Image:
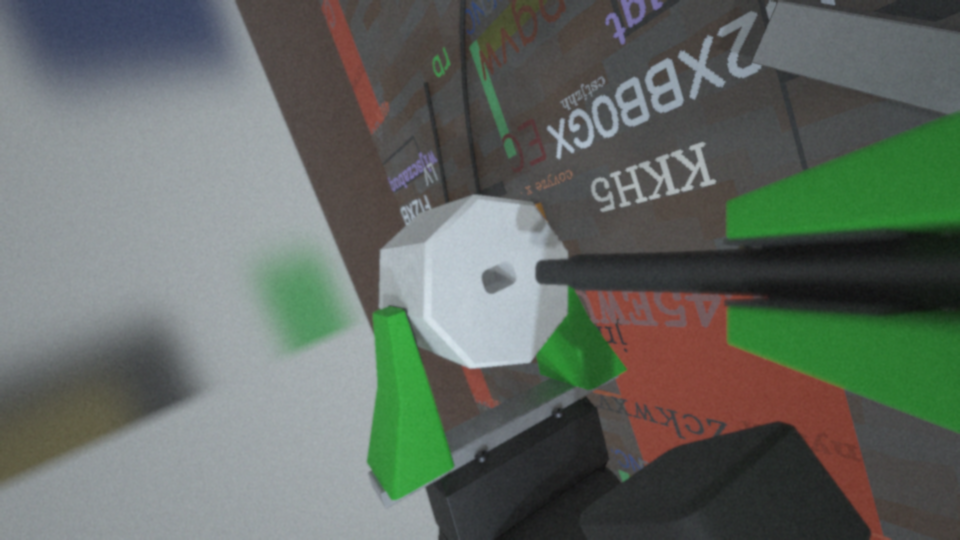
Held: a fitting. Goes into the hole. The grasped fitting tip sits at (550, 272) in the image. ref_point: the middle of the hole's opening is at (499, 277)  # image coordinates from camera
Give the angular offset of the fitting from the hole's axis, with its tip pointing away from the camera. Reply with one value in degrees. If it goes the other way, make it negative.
0
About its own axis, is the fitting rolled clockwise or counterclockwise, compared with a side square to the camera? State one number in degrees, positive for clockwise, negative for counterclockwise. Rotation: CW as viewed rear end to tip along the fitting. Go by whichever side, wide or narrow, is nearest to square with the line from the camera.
2
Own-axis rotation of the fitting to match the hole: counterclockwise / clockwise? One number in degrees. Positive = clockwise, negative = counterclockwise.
-23
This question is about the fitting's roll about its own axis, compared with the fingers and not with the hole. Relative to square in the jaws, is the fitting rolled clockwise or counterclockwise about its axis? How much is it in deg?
clockwise, 2°
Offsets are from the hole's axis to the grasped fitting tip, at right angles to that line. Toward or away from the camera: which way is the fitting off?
Away from the camera
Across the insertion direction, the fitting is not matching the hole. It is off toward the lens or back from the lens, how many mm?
Back from the lens, 4.4 mm.
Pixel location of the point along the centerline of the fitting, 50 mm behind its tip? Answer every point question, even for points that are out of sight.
(731, 272)
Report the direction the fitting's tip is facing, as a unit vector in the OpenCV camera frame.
[-0.48, 0.01, 0.88]
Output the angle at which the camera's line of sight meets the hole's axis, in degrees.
31°
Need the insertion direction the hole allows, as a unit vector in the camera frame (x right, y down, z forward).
[-0.48, 0.01, 0.88]
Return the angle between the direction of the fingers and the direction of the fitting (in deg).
0°
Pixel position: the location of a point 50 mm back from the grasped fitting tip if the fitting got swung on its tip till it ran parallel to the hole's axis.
(731, 272)
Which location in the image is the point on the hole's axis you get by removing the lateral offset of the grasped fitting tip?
(537, 278)
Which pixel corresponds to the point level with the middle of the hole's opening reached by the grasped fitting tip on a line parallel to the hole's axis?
(511, 272)
